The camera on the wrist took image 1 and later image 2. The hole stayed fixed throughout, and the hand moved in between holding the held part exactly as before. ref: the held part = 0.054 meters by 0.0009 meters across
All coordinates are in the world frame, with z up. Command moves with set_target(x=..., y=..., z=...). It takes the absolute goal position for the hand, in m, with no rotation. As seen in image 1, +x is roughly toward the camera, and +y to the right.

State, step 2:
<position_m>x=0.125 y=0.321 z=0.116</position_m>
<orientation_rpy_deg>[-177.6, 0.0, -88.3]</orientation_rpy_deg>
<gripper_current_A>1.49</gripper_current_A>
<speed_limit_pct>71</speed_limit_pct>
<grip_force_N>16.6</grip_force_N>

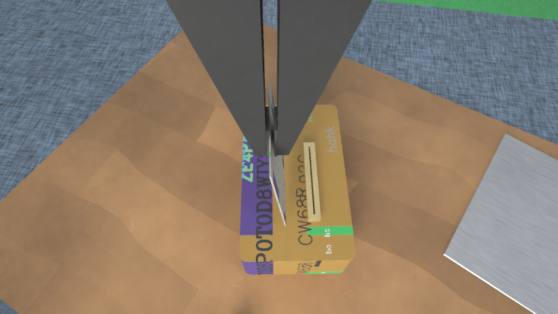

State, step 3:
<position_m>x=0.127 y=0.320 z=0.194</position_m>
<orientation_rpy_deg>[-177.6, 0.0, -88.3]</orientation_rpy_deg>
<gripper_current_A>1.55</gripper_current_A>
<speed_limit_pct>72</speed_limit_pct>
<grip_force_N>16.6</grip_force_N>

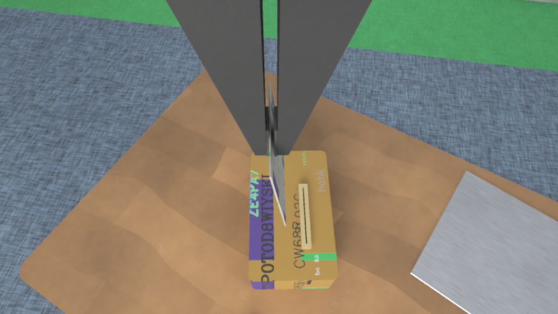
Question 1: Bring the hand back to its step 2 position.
set_target(x=0.125, y=0.321, z=0.116)
